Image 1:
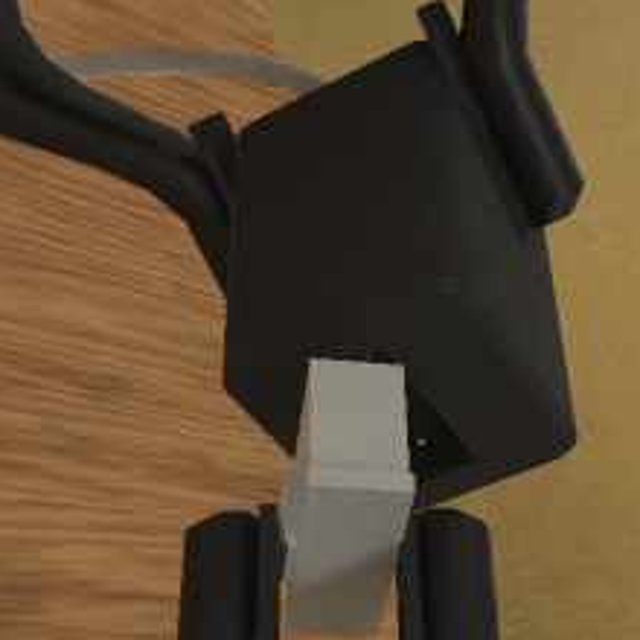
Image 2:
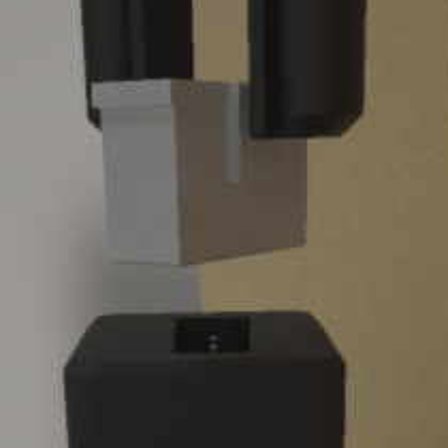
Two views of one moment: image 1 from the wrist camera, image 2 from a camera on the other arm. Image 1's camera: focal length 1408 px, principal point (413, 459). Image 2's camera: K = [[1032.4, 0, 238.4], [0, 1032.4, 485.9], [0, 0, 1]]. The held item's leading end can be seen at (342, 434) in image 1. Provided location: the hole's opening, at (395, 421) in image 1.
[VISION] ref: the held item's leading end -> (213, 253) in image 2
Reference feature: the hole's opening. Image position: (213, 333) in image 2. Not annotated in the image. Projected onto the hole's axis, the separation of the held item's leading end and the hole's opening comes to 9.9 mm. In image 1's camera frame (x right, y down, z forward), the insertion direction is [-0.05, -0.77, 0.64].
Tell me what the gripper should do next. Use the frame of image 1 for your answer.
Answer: Twist the held item 38.0 degrees anticlockwise, as seen from its tail end. Shift the held item 5.3 mm to the right and 9.6 mm further from the camera. Then guide it straight in.
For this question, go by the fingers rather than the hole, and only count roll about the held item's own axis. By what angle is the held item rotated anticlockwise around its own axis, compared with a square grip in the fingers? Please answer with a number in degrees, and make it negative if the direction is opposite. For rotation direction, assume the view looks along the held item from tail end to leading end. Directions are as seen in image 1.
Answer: -7.4
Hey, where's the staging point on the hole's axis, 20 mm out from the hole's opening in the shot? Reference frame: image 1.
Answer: (402, 575)
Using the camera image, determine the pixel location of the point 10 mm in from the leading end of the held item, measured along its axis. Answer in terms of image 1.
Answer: (344, 517)
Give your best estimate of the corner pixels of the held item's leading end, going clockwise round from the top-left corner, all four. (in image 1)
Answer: (310, 355), (403, 363), (371, 504), (288, 499)
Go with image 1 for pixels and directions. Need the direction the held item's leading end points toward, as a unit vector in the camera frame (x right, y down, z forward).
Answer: [-0.05, -0.77, 0.64]
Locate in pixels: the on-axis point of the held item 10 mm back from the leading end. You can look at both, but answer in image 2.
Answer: (210, 147)
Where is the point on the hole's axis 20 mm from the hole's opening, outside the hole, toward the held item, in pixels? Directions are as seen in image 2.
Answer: (209, 145)
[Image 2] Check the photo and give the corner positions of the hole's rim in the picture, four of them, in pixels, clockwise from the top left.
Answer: (175, 318), (249, 316), (258, 351), (170, 353)
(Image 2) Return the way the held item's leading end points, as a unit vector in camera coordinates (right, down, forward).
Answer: [0.01, 0.95, 0.32]
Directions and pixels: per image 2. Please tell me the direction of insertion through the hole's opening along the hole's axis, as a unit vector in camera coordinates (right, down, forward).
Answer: [0.01, 0.95, 0.32]
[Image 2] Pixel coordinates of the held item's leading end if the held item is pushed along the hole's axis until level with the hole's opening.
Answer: (215, 353)
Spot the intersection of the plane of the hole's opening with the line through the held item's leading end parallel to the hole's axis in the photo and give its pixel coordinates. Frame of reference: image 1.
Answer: (341, 360)
